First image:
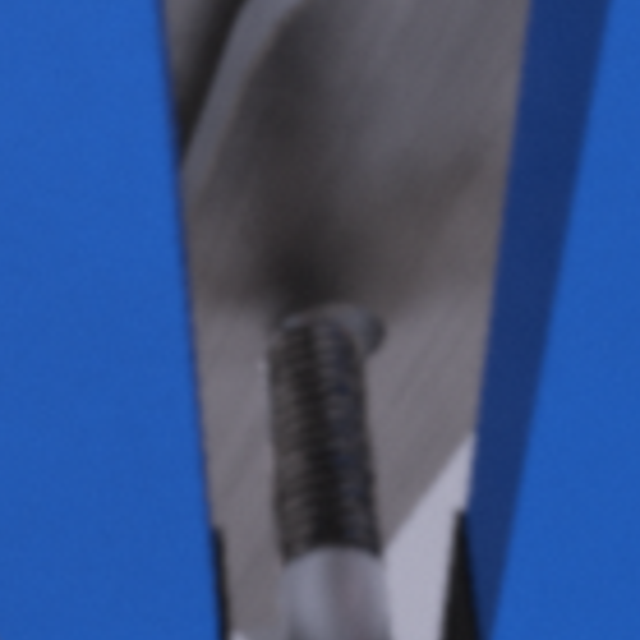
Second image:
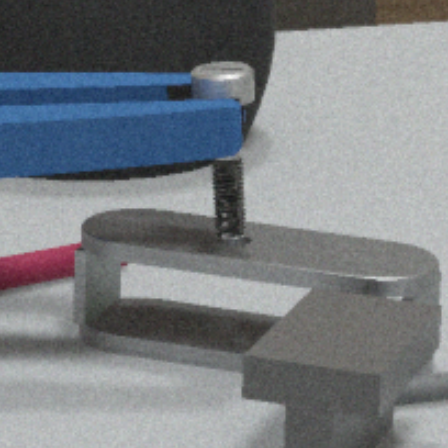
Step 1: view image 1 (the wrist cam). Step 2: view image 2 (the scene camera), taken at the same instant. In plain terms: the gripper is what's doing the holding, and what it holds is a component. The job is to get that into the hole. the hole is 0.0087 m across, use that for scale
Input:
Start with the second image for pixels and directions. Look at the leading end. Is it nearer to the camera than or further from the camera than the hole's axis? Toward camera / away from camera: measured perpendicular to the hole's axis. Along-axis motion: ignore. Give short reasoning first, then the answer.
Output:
The second image: leading end at (231, 235), hole at (234, 240)
The first image: leading end at (311, 352), hole at (329, 338)
Let g be the gap along the axis, d the offset away from the second image's camera, and s the offset to the right in the second image
s ≈ -0.8 mm
In the second image it looks 1.1 mm out along the axis: 0.95 g + 0.3 d = 1.1
In the first image it looks -1.4 mm across the axis (right is positive): 1.0 d - 0.05 s = -1.4
Solving: g = 1.6 mm, d = -1.4 mm
So: nearer
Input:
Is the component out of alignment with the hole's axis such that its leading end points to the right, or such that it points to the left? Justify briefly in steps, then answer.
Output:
Leading end at (231, 235)
30 mm back along its center line: (224, 117)
If it were straight, that would be at (235, 117)
The difference has a component of 10.6 px to the left
At about 4.13 px/mm, that's 10.6 / 4.13 = 2.6 mm
Its tail end leans asin(2.6 / 30) = 5° that way, so its leading end points to the right
So: right
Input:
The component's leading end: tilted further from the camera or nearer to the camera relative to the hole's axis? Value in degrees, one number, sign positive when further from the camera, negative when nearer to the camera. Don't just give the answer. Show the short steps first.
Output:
If it were straight, the component would be seen about 73° from end-on
It's seen about 73° from end-on
Its tail end leans 73 - 73 = 0°
So: 0
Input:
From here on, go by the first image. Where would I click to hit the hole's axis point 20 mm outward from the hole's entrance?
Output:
(350, 570)
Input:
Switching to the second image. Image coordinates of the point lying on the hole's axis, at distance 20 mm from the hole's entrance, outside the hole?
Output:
(236, 161)
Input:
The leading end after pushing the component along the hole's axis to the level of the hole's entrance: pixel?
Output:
(231, 241)
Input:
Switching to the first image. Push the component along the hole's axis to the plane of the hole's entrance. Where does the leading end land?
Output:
(310, 334)
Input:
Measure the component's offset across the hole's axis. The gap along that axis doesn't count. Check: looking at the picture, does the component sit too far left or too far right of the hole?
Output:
Too far left
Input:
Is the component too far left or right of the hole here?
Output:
left
